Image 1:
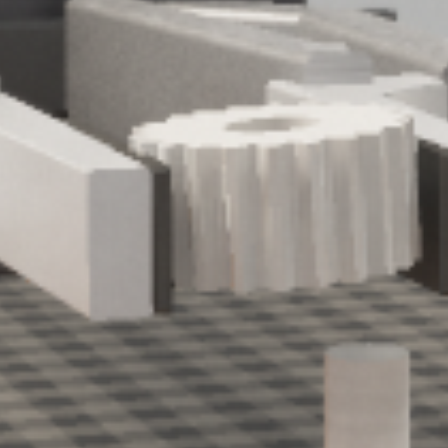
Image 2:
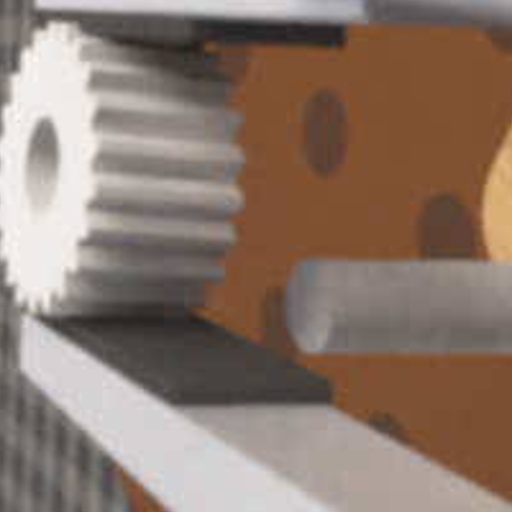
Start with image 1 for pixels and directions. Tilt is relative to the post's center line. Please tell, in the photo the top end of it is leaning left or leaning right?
left
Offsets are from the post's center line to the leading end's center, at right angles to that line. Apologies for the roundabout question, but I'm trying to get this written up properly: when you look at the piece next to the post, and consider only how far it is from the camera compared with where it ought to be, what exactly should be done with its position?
Move it farther from the camera
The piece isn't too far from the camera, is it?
No, it isn't.
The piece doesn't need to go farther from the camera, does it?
Yes, it does.
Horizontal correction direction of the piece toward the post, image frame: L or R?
R
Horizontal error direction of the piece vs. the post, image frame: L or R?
L
